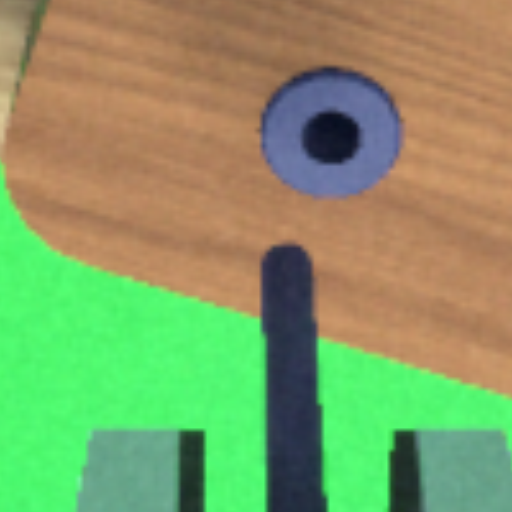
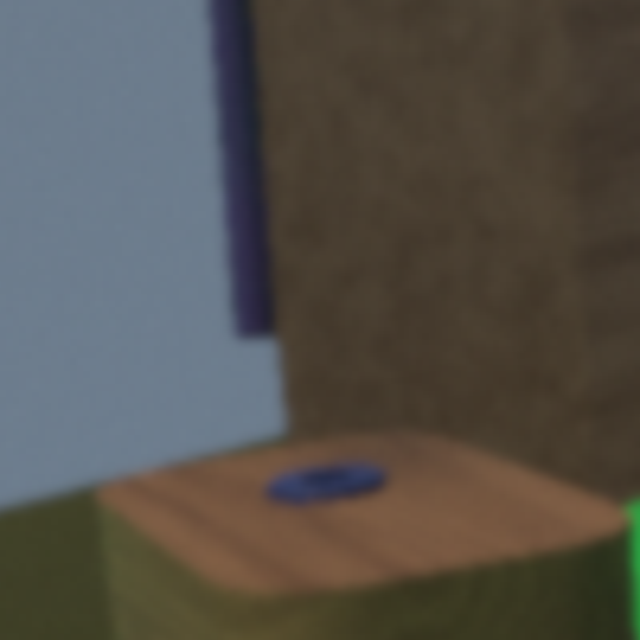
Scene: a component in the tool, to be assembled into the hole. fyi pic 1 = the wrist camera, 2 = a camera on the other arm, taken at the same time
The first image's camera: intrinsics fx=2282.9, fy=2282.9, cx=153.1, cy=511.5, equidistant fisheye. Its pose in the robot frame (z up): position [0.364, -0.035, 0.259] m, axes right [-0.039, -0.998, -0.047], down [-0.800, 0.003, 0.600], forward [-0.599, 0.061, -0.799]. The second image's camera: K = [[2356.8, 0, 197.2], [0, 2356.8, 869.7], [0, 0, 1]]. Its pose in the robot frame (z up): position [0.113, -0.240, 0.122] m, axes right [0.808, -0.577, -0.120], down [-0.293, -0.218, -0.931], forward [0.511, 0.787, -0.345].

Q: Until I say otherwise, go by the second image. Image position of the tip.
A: (255, 337)

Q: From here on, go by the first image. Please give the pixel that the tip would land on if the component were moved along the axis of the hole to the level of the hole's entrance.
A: (286, 179)

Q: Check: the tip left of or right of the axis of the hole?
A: Left

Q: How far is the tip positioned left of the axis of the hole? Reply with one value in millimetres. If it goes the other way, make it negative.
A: 4

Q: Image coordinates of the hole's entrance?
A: (331, 137)

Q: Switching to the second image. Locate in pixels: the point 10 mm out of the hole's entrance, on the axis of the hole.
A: (316, 383)

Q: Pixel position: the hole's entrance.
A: (326, 477)

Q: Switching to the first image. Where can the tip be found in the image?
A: (286, 263)

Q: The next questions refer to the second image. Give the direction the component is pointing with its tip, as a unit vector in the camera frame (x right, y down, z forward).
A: [0.08, 0.94, 0.34]

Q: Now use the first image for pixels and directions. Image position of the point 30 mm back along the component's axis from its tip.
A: (294, 452)

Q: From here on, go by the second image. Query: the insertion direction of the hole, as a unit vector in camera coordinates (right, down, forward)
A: [0.12, 0.93, 0.35]

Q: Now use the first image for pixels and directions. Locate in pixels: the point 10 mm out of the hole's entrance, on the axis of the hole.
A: (333, 190)

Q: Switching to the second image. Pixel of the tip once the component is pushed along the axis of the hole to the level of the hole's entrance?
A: (271, 482)

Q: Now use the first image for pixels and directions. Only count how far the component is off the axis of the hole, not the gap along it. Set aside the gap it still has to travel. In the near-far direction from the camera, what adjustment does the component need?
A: Move it nearer the camera.

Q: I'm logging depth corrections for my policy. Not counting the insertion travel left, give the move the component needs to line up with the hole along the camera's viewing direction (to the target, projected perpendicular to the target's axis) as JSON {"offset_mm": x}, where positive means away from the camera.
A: {"offset_mm": -4}

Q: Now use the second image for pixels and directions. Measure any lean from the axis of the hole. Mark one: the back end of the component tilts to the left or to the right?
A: right
